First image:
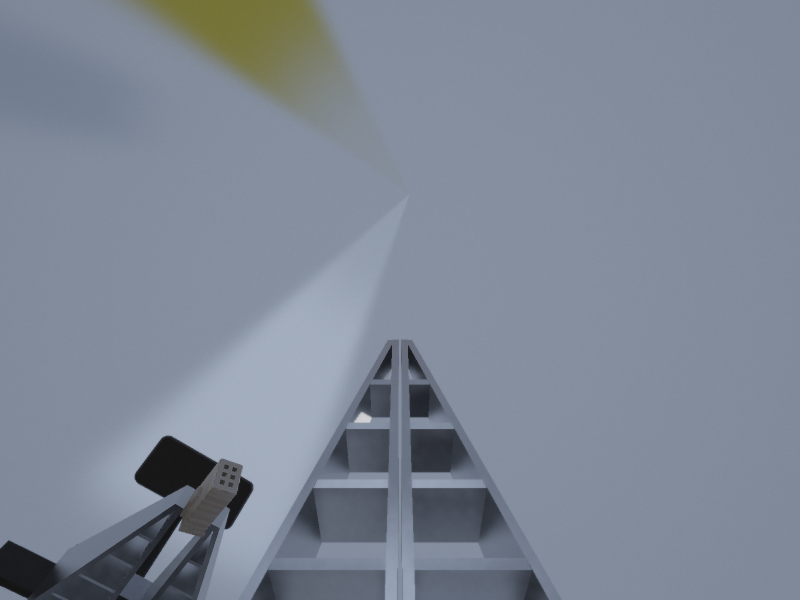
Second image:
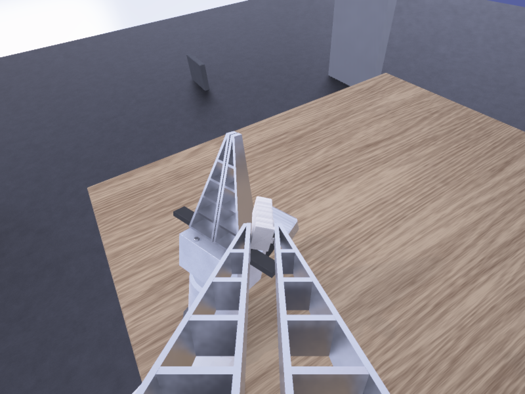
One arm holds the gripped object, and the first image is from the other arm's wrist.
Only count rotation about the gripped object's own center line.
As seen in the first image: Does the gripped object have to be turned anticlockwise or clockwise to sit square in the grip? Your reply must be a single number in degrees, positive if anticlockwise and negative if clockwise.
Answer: -13.0
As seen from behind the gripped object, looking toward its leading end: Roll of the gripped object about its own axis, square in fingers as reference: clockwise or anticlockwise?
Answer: Clockwise
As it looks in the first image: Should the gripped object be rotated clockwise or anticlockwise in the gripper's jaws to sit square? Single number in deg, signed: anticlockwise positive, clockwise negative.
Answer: -13.0
